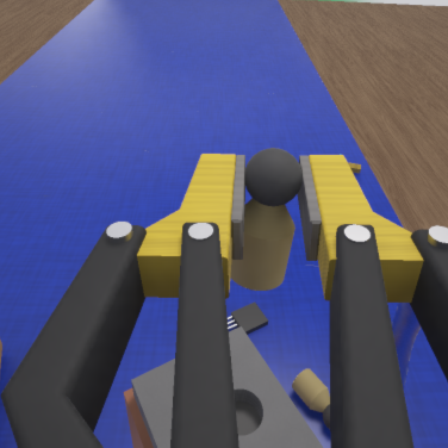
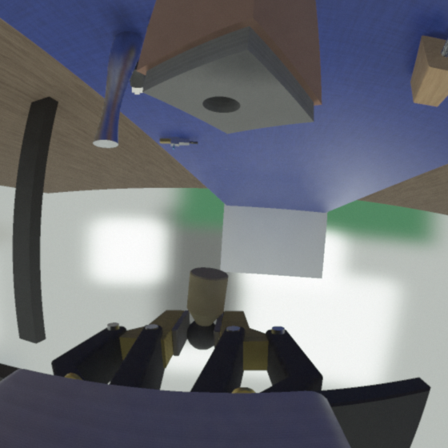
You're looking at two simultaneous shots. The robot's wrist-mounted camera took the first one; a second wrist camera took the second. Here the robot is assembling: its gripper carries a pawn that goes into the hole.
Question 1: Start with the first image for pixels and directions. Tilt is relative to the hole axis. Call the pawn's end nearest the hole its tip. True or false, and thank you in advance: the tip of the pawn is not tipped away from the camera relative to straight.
True
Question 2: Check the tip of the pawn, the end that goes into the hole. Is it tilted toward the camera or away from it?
Toward the camera
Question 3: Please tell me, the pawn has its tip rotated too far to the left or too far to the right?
Too far to the left.
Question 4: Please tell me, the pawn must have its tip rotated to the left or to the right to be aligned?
To the right.
